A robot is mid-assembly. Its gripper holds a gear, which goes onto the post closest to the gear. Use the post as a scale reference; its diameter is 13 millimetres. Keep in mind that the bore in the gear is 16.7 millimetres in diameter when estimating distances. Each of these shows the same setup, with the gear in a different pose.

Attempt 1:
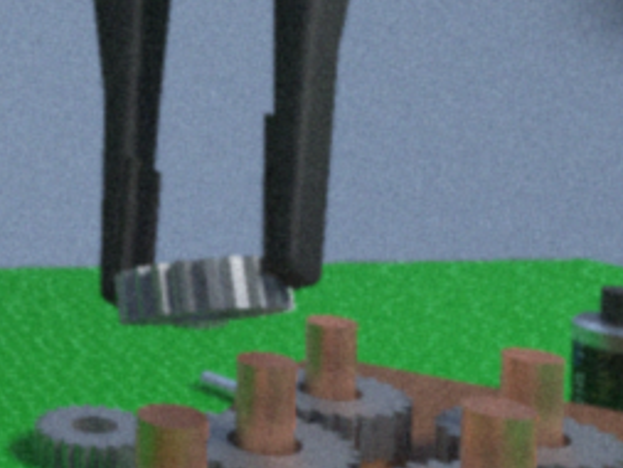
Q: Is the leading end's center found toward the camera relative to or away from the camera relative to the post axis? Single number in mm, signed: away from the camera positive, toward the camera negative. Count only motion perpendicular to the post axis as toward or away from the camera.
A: 6.1
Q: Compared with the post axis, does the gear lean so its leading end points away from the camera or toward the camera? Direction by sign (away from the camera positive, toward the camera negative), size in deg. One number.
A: -17

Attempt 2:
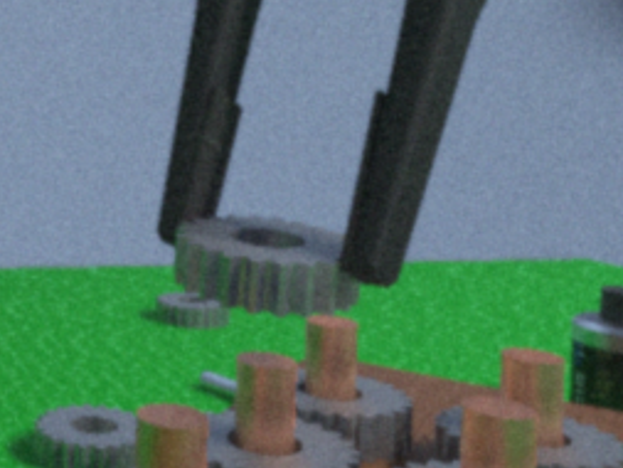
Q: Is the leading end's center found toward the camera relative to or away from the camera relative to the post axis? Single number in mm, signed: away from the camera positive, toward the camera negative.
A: 1.6
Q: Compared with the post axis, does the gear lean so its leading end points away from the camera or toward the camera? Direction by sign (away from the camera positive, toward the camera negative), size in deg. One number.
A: 6

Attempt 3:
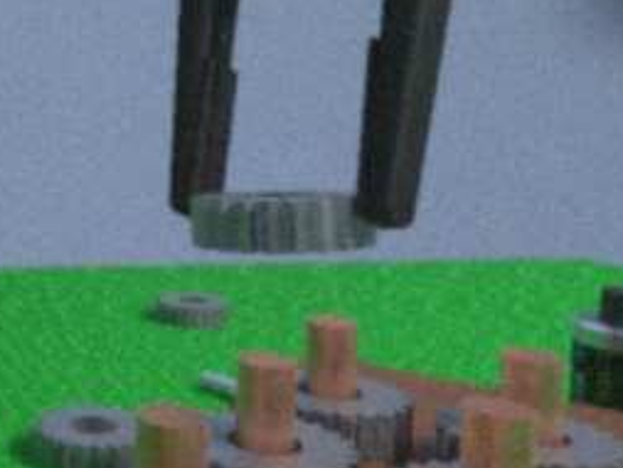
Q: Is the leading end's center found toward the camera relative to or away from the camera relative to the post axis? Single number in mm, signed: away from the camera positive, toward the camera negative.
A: 4.4
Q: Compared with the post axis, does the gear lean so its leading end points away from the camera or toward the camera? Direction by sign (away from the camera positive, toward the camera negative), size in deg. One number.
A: -2

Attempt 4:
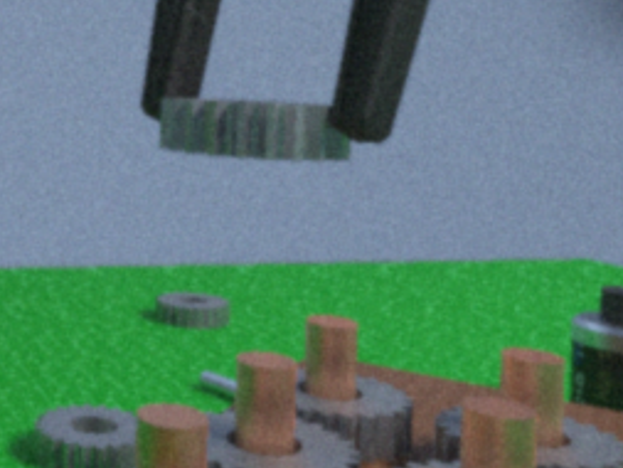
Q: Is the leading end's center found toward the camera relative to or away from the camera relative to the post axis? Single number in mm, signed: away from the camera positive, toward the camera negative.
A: -5.8
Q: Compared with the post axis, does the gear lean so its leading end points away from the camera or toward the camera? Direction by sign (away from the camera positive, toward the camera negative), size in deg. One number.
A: 1

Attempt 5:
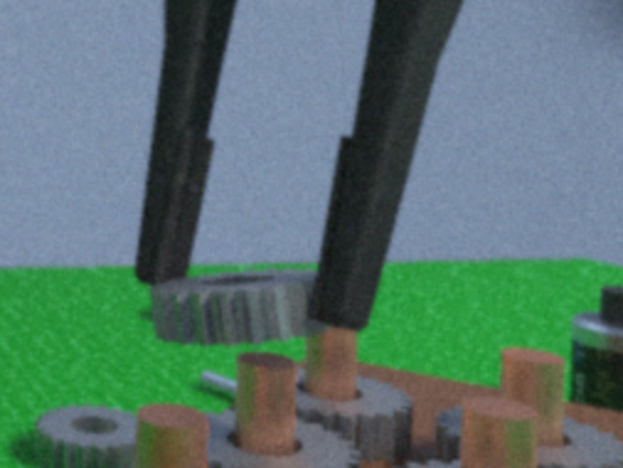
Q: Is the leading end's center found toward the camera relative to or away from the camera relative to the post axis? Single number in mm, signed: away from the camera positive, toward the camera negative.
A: 3.0
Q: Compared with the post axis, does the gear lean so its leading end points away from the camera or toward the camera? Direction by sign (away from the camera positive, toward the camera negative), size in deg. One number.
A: -4

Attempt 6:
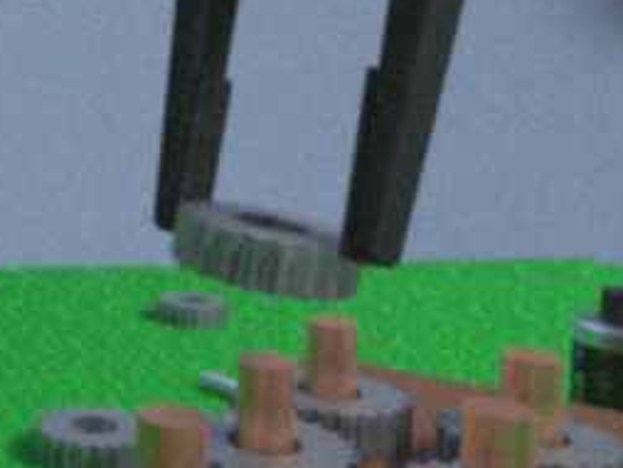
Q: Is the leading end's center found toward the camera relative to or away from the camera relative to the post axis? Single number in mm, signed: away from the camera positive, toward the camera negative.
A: -3.0
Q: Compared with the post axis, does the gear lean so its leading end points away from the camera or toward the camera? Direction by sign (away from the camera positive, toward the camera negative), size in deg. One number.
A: 3

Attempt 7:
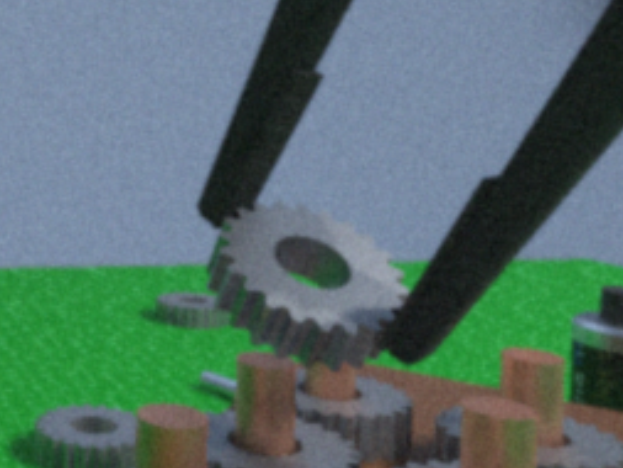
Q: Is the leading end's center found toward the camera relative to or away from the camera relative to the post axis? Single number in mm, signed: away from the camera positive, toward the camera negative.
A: -1.8
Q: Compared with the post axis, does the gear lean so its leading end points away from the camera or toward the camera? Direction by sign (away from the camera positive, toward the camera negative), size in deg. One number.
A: 29

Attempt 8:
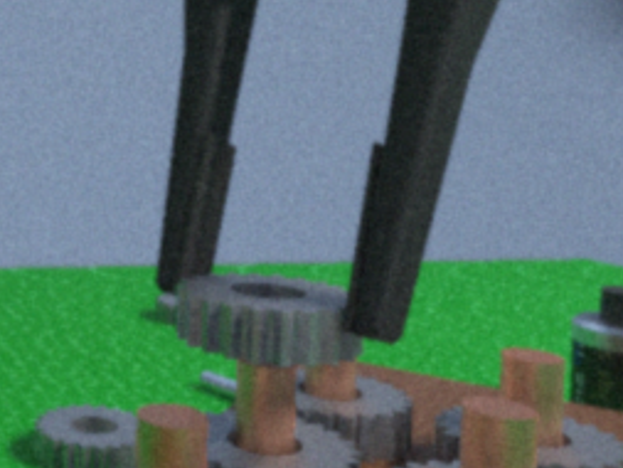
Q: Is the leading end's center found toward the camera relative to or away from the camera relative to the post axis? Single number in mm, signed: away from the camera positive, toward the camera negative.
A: 0.0
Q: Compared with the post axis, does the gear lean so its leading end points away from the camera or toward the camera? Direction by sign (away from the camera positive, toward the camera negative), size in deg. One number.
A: 0
